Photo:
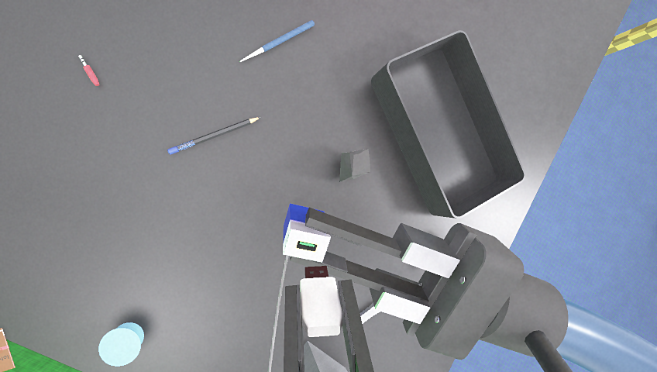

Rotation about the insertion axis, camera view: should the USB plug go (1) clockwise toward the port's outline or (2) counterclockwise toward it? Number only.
1

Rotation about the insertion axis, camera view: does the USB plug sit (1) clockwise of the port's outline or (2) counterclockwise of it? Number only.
2

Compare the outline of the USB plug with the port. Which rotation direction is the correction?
Clockwise

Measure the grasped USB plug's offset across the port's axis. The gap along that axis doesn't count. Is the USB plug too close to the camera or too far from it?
Too close

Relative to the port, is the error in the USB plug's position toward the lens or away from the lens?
Toward the lens

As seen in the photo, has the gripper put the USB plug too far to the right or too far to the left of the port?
It has put it too far to the right.

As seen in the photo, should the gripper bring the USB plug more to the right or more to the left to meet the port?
It should bring it more to the left.

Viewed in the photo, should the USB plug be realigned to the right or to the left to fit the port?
Left
